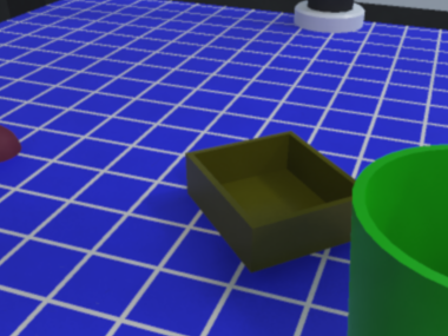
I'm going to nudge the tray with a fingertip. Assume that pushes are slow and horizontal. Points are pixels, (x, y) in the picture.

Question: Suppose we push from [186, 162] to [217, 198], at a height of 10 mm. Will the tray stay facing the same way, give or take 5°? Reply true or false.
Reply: false
